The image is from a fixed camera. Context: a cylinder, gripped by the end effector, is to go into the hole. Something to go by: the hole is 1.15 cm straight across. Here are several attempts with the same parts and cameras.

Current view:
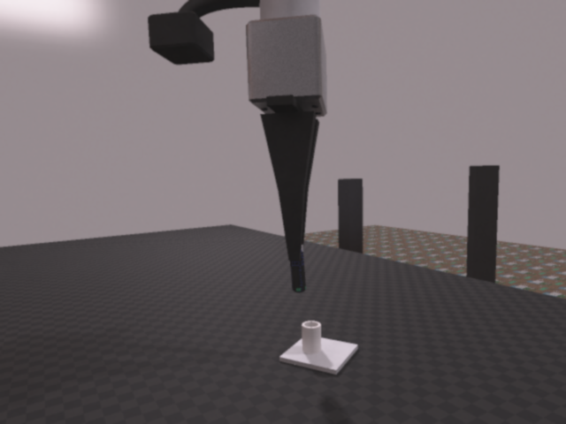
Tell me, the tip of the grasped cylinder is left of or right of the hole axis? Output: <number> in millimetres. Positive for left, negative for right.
+9.0
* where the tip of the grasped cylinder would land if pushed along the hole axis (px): (300, 324)

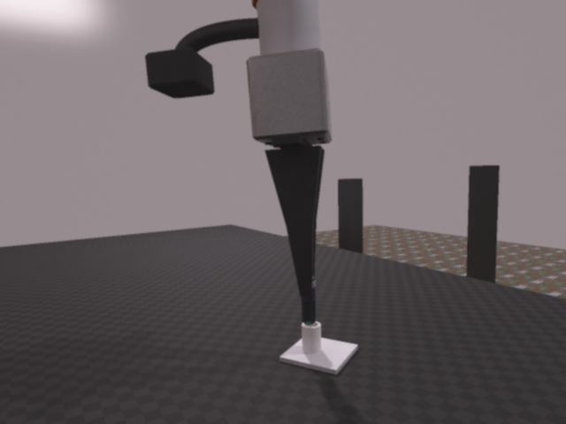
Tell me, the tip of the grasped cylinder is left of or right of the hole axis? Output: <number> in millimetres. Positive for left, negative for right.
+1.8
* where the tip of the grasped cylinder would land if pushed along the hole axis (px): (309, 326)

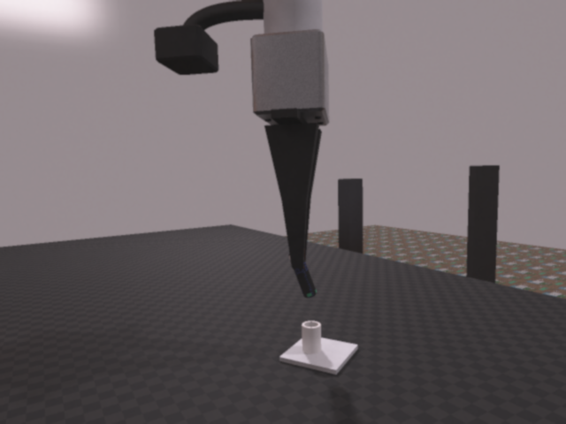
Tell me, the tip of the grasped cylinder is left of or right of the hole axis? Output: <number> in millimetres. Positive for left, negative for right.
-0.3
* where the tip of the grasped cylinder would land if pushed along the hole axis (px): (311, 322)

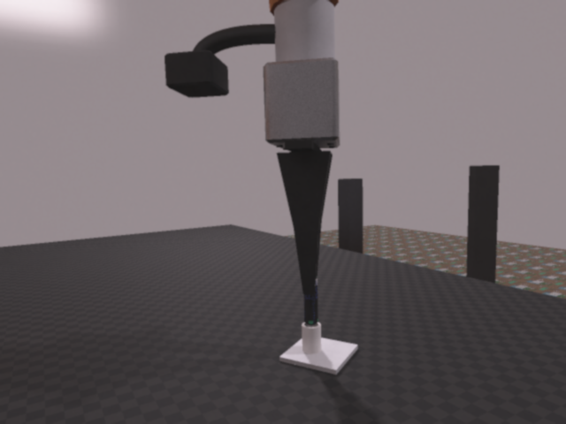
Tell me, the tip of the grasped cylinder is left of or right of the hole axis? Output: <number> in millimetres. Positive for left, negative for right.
0.0
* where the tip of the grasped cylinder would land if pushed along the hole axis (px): (311, 324)

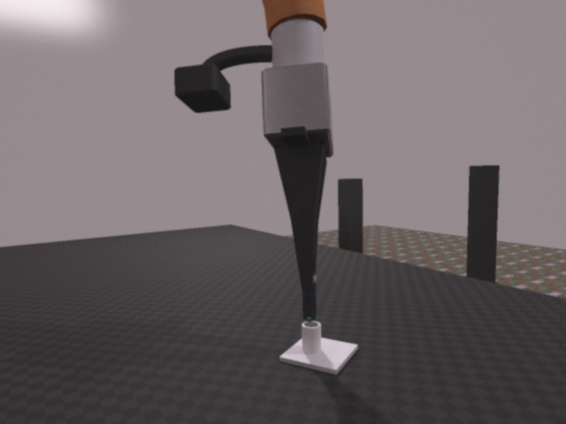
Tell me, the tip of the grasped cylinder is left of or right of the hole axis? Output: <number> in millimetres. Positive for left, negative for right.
+1.2
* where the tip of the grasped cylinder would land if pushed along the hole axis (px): (309, 322)
